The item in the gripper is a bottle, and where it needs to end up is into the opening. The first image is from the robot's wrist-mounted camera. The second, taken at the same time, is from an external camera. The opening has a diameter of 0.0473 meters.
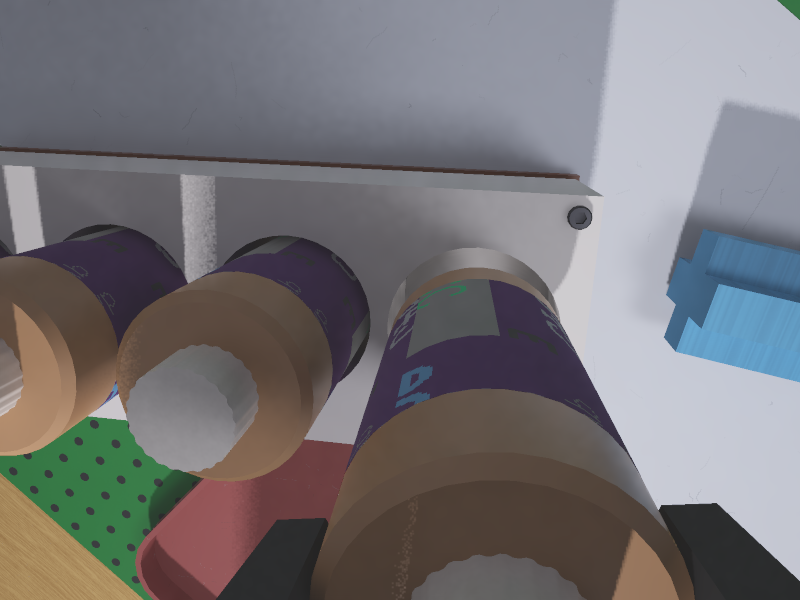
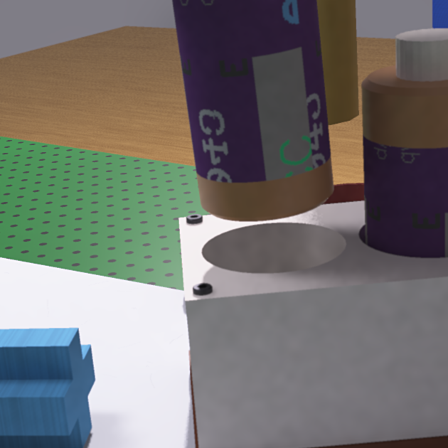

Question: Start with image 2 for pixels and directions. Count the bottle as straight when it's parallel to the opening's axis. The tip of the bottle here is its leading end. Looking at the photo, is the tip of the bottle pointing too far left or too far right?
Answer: It's pointing too far right.
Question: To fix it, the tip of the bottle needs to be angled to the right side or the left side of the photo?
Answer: It needs to be angled to the left side.
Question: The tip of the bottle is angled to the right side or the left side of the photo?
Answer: It is angled to the right side.
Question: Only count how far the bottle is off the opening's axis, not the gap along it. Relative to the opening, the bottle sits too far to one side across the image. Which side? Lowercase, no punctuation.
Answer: left
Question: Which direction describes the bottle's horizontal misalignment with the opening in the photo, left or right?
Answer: Left
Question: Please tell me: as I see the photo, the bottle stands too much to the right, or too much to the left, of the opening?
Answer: Too much to the left
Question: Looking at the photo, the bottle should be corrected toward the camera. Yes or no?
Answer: No
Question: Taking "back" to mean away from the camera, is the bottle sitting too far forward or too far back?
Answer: too far forward
